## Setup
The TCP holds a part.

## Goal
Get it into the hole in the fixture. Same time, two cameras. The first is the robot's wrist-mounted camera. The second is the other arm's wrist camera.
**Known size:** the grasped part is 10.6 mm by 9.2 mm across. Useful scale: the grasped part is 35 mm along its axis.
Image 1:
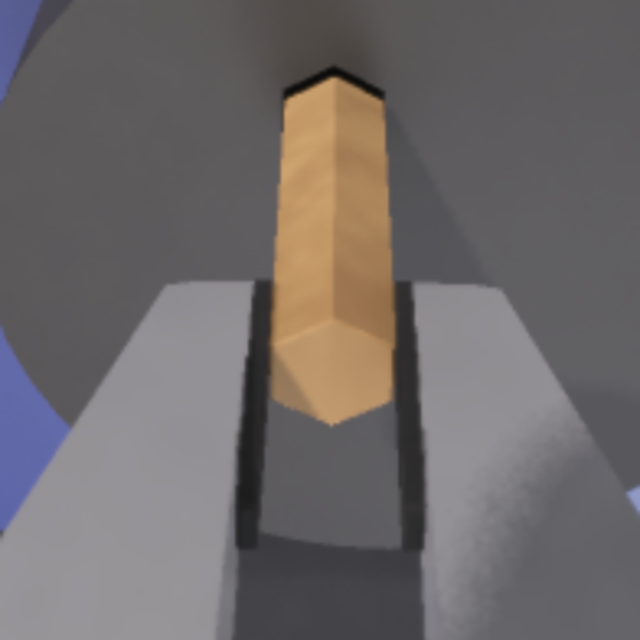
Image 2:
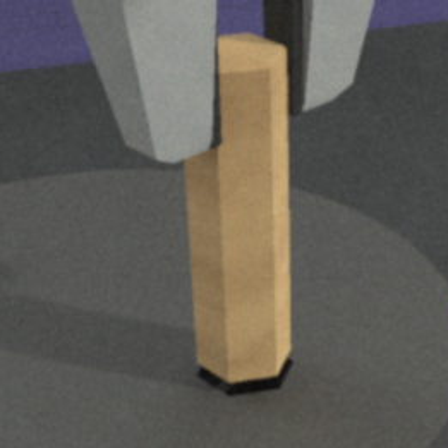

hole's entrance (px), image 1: [333, 115]
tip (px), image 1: [334, 123]
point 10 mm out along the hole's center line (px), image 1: [333, 173]
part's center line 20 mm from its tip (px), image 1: [333, 249]
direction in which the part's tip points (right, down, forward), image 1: [0.00, -0.52, 0.85]
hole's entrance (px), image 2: [245, 368]
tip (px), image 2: [244, 357]
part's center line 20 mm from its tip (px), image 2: [238, 196]
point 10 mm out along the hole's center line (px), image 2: [242, 292]
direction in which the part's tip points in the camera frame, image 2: [0.02, 0.80, 0.59]
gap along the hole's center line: 0.0015 m
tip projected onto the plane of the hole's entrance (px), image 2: [244, 368]
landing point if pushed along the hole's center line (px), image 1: [334, 115]
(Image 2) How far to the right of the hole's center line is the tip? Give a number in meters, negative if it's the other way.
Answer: 0.0000
